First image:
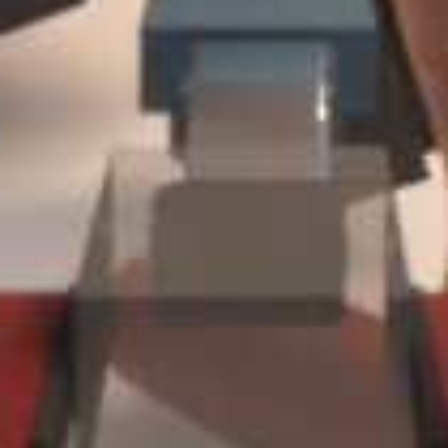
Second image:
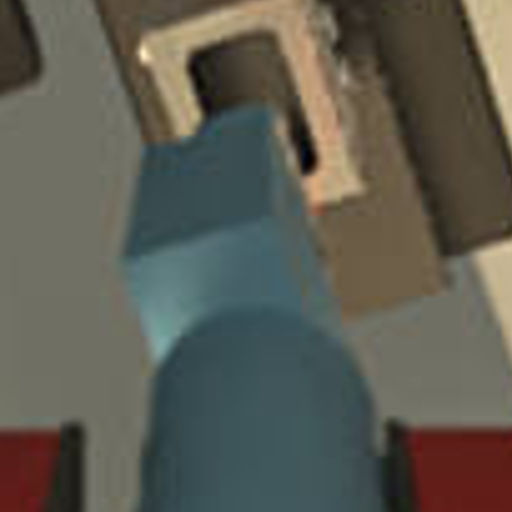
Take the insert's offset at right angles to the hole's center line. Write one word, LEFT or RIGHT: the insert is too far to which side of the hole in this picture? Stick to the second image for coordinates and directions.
RIGHT

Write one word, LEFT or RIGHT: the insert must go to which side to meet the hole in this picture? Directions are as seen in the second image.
LEFT

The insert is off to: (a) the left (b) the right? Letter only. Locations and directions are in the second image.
b
